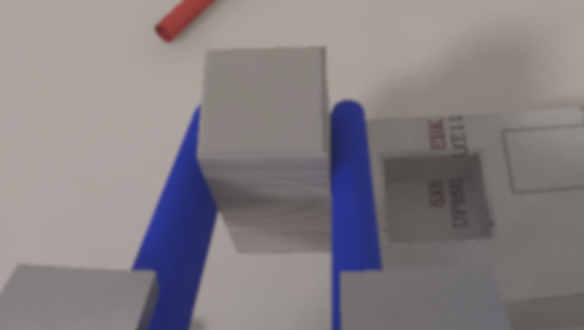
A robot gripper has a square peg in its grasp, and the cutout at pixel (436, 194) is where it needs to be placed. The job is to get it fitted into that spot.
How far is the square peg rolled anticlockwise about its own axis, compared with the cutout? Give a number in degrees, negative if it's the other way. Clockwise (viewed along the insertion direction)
0

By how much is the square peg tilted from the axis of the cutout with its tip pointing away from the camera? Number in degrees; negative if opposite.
9

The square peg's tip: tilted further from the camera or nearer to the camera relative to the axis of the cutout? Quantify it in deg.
Further, 9°

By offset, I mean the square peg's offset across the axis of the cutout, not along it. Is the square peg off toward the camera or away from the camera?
toward the camera

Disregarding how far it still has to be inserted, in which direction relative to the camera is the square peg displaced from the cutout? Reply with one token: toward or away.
toward

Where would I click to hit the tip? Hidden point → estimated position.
(286, 209)

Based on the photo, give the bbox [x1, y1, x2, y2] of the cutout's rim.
[382, 150, 493, 242]

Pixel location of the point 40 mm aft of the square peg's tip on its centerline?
(265, 108)

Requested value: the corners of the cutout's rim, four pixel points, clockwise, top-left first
(382, 155), (480, 150), (493, 235), (388, 242)

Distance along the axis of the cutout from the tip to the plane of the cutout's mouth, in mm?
6 mm

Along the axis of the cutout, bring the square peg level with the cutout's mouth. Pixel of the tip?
(288, 224)
